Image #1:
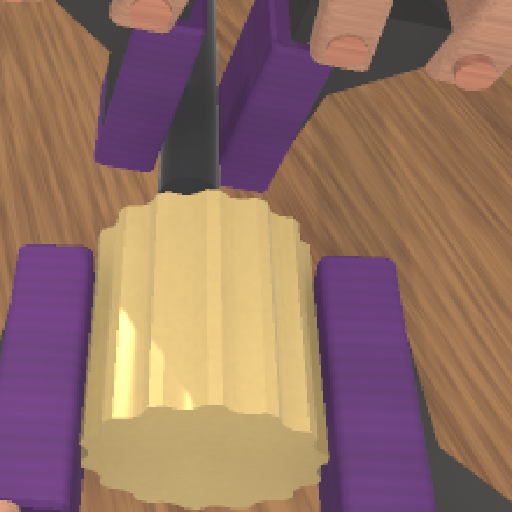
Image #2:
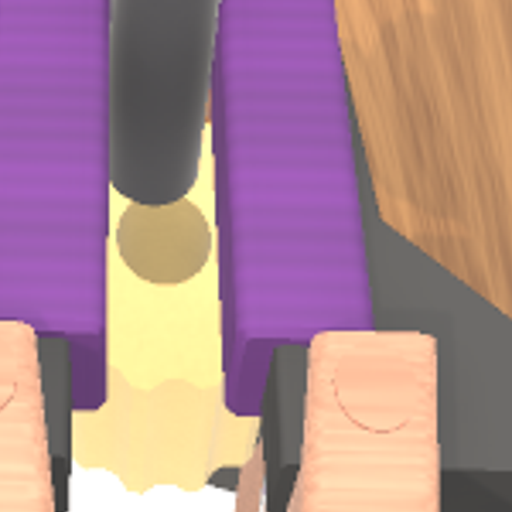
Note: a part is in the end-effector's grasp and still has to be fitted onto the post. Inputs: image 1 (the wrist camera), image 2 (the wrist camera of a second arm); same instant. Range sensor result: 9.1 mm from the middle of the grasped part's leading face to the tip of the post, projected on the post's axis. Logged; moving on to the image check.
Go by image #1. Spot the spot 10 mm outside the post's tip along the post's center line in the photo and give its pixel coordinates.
(187, 263)
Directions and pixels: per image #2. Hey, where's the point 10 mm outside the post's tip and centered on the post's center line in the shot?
(145, 230)
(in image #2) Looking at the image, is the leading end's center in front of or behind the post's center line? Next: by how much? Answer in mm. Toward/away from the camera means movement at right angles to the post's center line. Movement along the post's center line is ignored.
in front, 0.9 mm
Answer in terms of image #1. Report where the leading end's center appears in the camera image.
(202, 254)
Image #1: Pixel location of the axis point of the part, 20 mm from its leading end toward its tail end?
(202, 424)
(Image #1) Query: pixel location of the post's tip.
(188, 198)
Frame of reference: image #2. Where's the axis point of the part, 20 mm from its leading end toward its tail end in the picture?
(156, 336)
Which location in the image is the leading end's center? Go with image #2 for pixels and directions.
(163, 237)
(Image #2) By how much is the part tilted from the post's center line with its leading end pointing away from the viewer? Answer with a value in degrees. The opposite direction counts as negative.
-5
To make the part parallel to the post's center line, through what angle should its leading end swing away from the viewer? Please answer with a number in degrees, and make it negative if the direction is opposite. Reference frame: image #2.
5
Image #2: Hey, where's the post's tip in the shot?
(151, 162)
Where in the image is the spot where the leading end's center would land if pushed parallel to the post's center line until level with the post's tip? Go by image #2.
(170, 174)
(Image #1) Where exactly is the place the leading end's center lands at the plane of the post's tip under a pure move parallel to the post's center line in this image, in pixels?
(202, 195)
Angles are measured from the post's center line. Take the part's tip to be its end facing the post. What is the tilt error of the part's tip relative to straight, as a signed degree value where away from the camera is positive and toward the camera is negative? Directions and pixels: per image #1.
-5°
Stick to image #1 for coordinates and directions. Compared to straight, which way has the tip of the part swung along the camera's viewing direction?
Toward the camera
